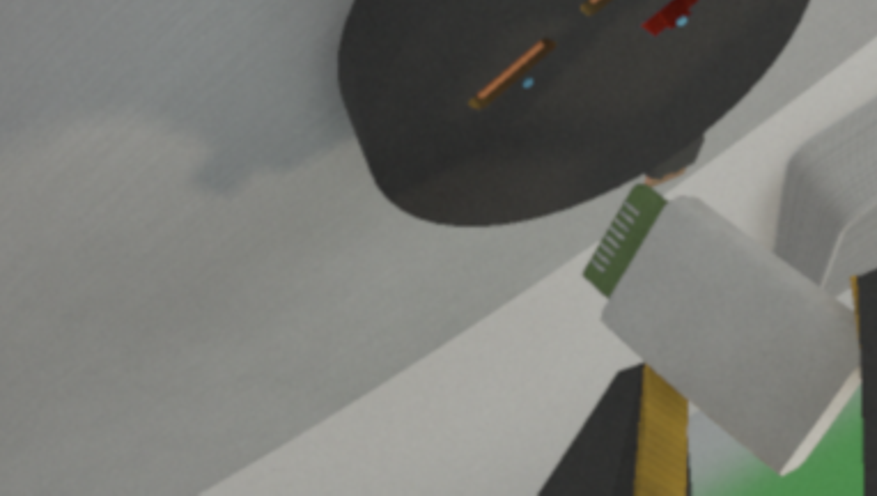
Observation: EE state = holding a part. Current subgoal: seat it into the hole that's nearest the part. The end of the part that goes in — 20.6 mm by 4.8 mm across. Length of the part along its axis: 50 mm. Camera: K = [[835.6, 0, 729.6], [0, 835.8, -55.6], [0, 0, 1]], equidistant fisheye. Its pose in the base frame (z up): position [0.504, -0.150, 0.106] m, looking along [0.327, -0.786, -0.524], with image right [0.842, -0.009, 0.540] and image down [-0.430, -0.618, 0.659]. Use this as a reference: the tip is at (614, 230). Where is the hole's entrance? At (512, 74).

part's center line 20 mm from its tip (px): (694, 298)
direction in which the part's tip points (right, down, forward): [-0.73, -0.39, 0.57]
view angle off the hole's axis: 57°
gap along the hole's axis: 35.3 mm
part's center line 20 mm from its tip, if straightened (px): (673, 324)
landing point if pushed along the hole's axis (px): (528, 82)
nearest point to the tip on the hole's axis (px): (598, 227)
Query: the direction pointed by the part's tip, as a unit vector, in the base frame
[-0.26, -0.20, -0.95]
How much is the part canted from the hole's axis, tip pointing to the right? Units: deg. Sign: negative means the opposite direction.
-15
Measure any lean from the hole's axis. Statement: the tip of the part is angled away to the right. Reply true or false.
false
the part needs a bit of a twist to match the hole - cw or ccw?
cw
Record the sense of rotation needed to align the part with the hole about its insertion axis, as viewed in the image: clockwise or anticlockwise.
clockwise
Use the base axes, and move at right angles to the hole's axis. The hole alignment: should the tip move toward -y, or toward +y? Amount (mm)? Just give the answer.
5.3 mm +y
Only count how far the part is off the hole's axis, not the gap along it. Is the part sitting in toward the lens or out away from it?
out
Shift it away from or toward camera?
Toward
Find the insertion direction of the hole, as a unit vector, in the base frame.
[0.00, 0.00, -1.00]
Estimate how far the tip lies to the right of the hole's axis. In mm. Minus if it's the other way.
2.0
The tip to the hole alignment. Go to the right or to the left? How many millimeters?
2.0 mm left
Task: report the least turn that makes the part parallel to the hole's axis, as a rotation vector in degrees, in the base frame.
[11, -15, 0]
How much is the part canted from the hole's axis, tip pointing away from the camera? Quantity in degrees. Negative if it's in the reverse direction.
11
